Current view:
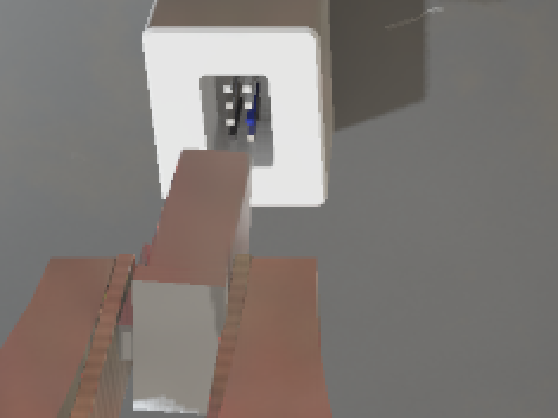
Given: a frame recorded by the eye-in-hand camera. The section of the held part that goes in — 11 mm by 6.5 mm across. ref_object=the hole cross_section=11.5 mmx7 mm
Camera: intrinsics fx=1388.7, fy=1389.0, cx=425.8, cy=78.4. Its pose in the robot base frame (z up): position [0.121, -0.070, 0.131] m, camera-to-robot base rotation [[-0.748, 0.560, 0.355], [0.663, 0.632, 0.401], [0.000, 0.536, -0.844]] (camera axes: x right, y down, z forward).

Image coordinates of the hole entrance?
(237, 122)
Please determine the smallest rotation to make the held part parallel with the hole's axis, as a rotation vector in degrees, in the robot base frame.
[-4, 4, 0]
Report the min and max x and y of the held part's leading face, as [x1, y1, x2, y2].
[179, 145, 253, 253]
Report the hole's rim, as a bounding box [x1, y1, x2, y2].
[198, 74, 275, 168]
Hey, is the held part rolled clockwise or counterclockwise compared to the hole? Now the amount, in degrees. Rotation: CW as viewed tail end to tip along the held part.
5° clockwise
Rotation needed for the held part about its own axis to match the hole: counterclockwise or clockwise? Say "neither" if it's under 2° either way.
Counterclockwise
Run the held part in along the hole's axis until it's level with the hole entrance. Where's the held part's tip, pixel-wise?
(235, 106)
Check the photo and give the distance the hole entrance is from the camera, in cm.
14.3 cm
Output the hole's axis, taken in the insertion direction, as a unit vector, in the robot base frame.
[0.00, 0.00, -1.00]
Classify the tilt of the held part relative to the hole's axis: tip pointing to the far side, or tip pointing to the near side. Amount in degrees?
5° to the far side
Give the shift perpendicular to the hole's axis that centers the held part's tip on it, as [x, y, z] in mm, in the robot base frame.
[1.3, 1.5, 0.0]
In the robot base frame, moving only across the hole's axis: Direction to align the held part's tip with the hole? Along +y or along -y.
+y
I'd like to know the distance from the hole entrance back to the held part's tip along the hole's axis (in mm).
16
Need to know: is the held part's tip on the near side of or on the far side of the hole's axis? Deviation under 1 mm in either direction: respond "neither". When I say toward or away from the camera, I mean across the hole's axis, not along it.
Near side
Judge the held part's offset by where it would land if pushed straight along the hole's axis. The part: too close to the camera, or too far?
Too close
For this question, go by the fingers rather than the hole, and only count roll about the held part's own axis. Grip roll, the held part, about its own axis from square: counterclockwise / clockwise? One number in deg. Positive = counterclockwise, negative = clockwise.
-5
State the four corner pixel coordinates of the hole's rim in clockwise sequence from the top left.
(198, 74), (268, 74), (275, 168), (208, 168)
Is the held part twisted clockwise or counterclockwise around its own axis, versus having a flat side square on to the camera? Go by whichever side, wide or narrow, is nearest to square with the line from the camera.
Counterclockwise
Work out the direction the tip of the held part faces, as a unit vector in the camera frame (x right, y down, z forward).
[0.00, -0.45, 0.89]
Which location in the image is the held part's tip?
(215, 200)
